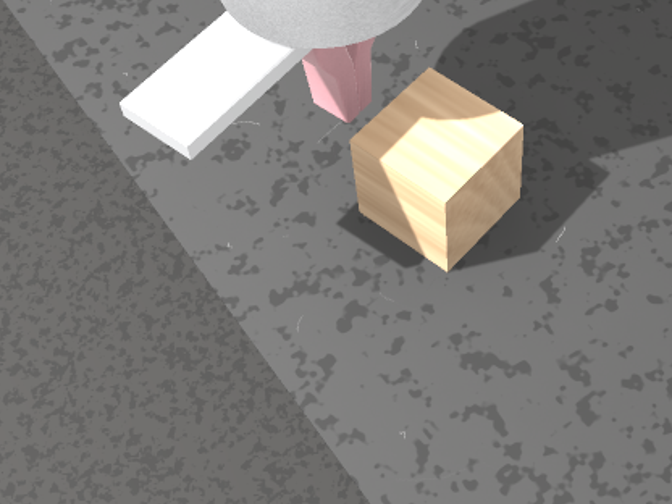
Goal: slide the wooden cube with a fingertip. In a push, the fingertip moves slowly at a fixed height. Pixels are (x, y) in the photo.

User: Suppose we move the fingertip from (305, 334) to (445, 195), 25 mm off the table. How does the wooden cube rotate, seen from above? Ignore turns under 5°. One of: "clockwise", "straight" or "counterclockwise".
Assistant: counterclockwise
